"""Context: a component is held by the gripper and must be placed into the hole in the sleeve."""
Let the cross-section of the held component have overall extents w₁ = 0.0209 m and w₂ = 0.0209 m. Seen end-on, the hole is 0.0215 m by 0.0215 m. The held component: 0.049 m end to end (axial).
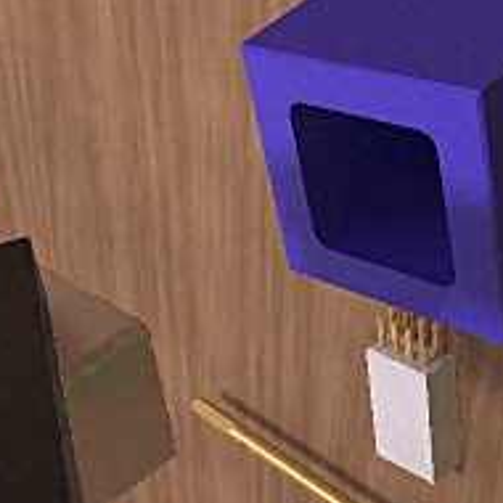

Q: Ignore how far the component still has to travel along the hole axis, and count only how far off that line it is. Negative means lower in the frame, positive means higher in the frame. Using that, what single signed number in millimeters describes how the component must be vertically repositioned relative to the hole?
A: -2.5 mm
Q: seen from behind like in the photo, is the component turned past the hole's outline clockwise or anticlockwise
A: clockwise
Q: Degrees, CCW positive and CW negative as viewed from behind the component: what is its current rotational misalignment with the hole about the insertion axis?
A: -4°
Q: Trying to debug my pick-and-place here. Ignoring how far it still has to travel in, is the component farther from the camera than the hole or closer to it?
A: Farther
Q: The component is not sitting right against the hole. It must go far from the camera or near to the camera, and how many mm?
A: Near to the camera, by 2.6 mm.
